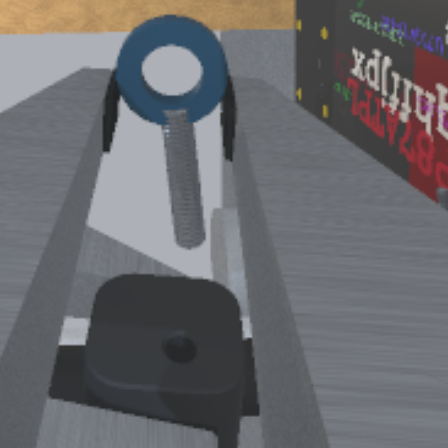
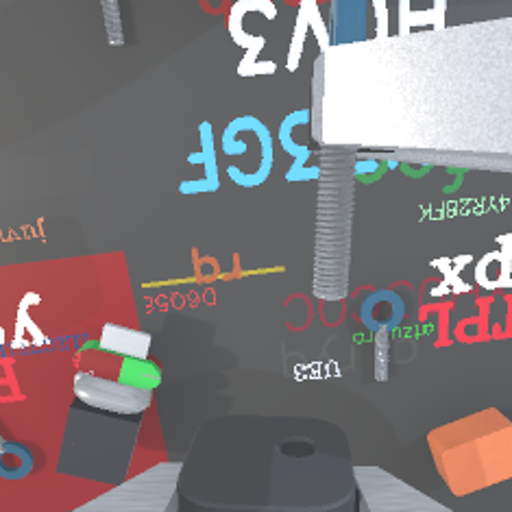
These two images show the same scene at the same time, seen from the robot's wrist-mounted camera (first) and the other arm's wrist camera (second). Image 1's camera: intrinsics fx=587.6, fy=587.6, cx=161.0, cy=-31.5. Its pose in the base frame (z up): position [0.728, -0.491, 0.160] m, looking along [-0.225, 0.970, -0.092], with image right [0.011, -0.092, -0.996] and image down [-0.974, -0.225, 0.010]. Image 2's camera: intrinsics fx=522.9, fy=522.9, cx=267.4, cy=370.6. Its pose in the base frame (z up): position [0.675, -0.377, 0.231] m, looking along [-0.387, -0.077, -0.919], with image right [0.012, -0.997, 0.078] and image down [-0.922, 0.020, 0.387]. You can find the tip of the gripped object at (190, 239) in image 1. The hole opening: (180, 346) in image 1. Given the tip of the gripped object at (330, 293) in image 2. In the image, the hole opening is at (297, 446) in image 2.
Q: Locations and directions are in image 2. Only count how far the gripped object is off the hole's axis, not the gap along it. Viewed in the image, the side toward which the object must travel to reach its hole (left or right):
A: Left

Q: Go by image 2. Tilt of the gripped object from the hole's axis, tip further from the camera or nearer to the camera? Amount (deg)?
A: Further, 9°

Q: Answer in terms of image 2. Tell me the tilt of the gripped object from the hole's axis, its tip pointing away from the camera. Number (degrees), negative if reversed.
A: +9
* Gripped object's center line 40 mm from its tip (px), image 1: (168, 39)
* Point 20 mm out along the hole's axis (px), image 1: (186, 264)
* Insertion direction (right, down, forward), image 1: [-0.05, 0.97, 0.22]
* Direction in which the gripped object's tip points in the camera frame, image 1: [0.11, 0.97, 0.21]
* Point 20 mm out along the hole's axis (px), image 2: (300, 345)
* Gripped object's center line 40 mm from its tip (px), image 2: (346, 8)
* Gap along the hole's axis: 29.3 mm
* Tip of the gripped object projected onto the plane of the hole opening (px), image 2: (322, 446)
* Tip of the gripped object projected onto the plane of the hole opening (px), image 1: (181, 366)

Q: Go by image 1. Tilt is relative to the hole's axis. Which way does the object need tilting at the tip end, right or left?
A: Left

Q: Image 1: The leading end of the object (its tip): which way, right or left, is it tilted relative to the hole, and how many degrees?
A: Right, 9°
